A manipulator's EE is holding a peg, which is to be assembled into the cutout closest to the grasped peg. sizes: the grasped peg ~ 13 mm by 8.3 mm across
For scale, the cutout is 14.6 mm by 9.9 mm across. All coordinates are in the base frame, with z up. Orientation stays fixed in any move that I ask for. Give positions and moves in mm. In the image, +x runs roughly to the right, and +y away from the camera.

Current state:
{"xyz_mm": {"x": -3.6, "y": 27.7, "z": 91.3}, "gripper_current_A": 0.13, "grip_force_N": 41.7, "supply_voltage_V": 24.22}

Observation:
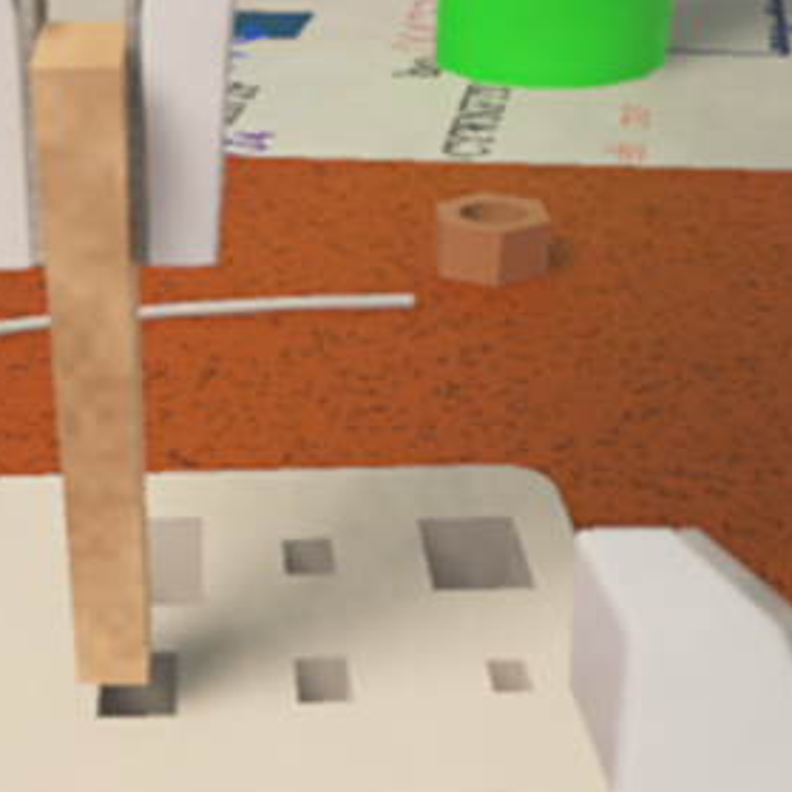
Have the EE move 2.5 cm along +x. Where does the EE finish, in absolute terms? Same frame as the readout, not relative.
{"x": 21.4, "y": 27.7, "z": 91.3}
